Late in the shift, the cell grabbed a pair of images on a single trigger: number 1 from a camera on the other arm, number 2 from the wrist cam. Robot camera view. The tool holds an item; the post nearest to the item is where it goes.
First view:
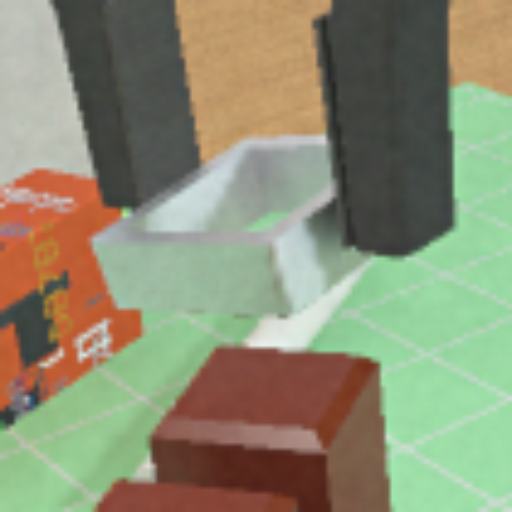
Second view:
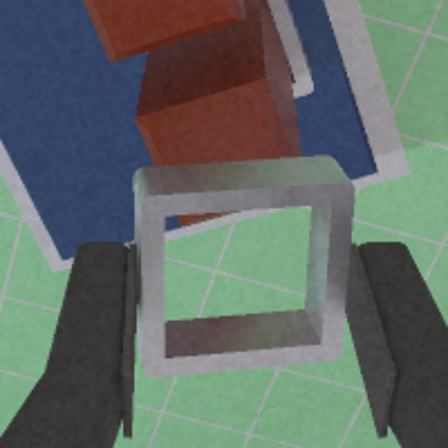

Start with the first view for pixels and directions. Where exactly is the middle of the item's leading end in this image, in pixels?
[279, 255]
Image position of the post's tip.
[264, 385]
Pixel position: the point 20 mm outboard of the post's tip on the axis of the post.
[247, 245]
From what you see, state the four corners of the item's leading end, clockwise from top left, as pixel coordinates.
[111, 309], [267, 201], [448, 200], [293, 319]
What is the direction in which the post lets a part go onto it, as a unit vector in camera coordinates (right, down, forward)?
[0.10, 0.84, 0.53]
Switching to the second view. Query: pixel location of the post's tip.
[222, 161]
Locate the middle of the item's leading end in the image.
[233, 250]
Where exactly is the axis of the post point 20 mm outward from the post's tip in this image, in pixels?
[221, 227]
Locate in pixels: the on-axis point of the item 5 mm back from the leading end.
[240, 266]
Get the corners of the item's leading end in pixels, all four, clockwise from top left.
[133, 166], [336, 154], [323, 324], [136, 341]
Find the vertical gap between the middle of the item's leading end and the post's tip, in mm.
15 mm
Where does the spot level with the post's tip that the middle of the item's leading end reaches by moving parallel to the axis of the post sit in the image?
[233, 200]
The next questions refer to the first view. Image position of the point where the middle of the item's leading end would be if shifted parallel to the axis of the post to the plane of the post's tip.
[290, 356]
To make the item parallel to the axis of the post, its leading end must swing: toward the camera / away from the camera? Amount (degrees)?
Away, 5 degrees
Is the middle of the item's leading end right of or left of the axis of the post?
Right
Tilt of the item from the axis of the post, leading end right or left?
Right
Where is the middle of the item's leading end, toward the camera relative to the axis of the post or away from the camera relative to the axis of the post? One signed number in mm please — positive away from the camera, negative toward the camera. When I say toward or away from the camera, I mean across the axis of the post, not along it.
7
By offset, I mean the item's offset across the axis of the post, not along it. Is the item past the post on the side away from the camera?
Yes
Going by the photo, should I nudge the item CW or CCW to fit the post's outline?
Nudge it 21° CCW.
